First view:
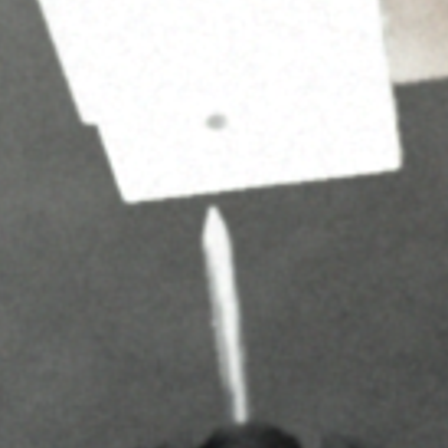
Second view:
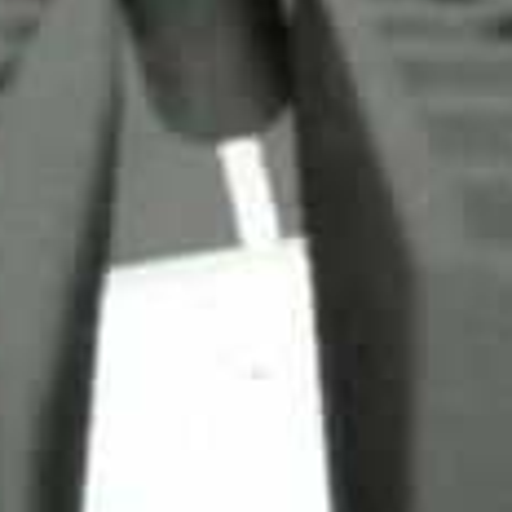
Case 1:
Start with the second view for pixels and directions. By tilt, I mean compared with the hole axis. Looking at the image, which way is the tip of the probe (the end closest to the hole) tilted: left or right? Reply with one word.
right
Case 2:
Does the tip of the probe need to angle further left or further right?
Further left
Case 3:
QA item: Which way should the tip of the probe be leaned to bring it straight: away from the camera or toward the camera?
The tip should be leaned 9° away from the camera.
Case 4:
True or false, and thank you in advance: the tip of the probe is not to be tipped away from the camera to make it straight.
False
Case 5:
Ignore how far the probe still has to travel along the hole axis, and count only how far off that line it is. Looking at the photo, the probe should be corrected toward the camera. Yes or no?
Yes
